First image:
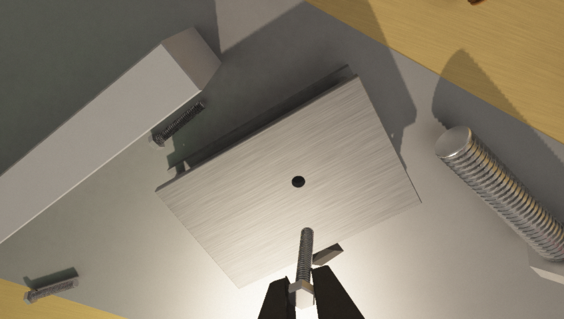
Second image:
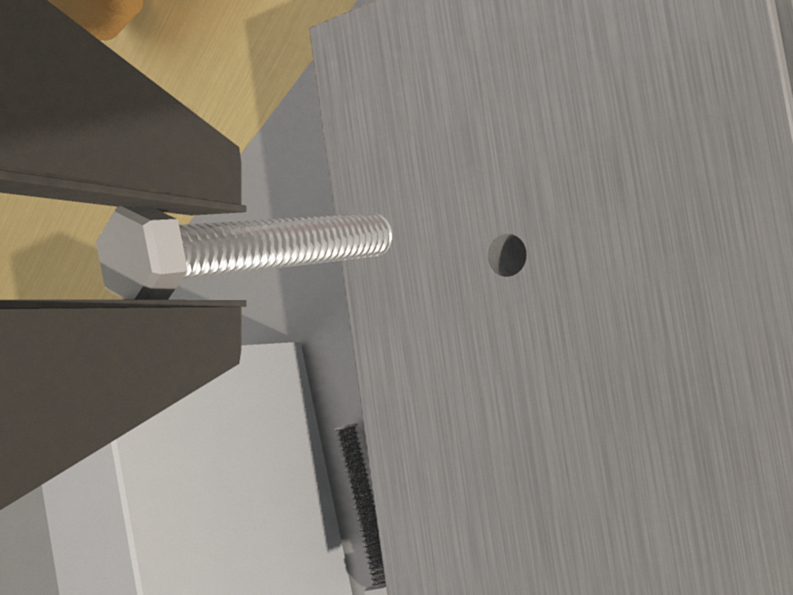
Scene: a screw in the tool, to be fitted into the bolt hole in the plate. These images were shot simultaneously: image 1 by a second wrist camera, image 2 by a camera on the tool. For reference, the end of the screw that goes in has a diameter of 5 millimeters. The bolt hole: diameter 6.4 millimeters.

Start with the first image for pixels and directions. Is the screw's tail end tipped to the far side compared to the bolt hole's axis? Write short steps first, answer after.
If it were straight, the screw would be seen about 37° from end-on
It's seen about 34° from end-on
Its tail end leans 37 - 34 = 3° to the near side, so its tip points to the far side
Final answer: no
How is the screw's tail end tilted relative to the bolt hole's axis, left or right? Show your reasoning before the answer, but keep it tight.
Tip at (307, 232)
30 mm back along its center line: (302, 288)
If it were straight, that would be at (315, 292)
The difference has a component of 12.7 px left
At about 3.31 px/mm, that's 12.7 / 3.31 = 3.8 mm
Its tail end leans asin(3.8 / 30) = 7° that way, so its tip points right
Final answer: left
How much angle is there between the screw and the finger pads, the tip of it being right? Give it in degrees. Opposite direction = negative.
6
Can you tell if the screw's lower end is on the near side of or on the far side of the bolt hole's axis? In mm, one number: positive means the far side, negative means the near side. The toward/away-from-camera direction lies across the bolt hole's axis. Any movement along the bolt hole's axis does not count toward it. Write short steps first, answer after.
The first image: tip at (307, 232), bolt hole at (298, 181)
The second image: tip at (376, 234), bolt hole at (506, 255)
Let g be the gap along the axis, d the offset away from the first image's camera, and s the offset to the right in the first image
s ≈ 1.1 mm
In the first image it looks 19.3 mm out along the axis: 0.48 g + 0.88 d - 0.01 s = 19.3
In the second image it looks 14.9 mm out along the axis: 0.44 g - 0.89 d - 0.11 s = 14.9
Solving: g = 37.3 mm, d = 1.6 mm
Final answer: 1.6
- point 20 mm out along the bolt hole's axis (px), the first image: (301, 204)
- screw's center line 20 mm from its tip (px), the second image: (247, 246)
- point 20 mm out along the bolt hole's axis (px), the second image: (439, 248)
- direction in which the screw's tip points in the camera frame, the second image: [0.61, -0.11, 0.79]
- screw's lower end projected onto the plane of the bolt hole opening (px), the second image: (517, 249)
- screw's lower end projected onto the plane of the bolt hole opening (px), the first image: (301, 184)
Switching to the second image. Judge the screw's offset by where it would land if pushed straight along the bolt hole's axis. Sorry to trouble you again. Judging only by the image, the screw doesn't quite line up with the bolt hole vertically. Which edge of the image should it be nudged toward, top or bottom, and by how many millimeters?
Bottom, 0.9 mm
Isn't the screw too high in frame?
Yes
